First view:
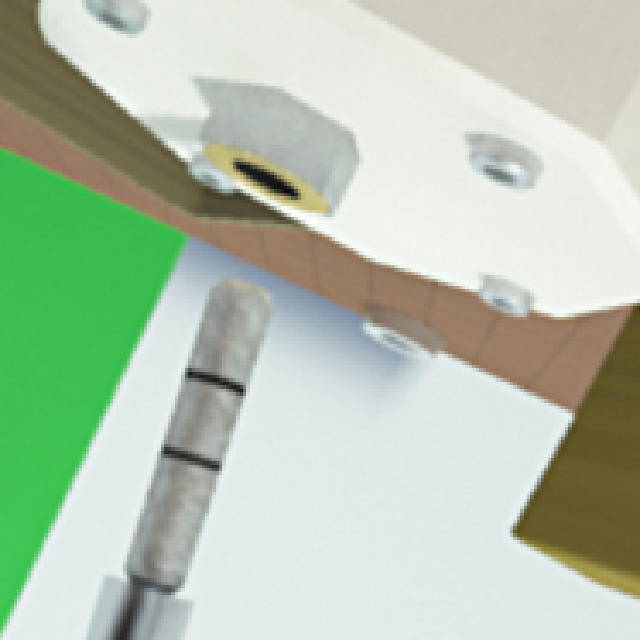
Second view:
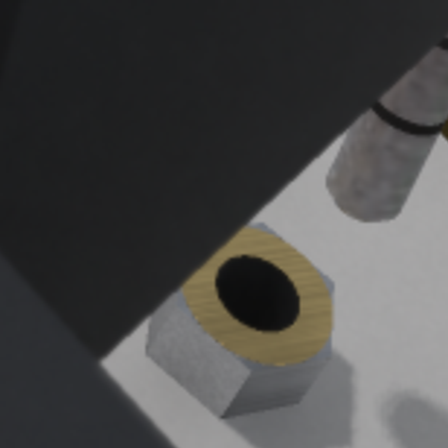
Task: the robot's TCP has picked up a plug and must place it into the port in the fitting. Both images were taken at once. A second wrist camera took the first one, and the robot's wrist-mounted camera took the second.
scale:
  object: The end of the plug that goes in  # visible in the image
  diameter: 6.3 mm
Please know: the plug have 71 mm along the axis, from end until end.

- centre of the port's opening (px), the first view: (266, 179)
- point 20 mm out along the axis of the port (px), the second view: (379, 110)
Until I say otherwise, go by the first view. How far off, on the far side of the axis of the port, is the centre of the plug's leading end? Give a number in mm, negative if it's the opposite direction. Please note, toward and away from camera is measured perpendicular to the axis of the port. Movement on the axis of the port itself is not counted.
+5.0
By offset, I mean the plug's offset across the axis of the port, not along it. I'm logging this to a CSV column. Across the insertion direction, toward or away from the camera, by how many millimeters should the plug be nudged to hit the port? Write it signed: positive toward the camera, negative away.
5.0
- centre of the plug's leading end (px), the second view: (359, 202)
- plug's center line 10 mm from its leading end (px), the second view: (410, 97)
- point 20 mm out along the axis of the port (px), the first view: (167, 385)
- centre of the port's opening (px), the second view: (257, 293)
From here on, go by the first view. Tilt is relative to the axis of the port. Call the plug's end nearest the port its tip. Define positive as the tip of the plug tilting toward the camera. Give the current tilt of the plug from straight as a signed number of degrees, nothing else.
-2.2
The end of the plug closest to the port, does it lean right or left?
It leans left.
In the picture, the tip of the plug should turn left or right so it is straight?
right
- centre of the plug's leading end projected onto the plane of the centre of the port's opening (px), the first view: (285, 203)
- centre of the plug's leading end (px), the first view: (245, 286)
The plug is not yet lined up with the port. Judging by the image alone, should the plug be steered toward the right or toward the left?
Toward the left
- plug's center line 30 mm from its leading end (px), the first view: (150, 588)
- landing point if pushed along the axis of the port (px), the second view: (311, 274)
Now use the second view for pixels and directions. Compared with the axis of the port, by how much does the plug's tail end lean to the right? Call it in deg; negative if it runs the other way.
-6.8
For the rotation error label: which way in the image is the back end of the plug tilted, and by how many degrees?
Left, 6.8°
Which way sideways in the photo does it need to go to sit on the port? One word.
left
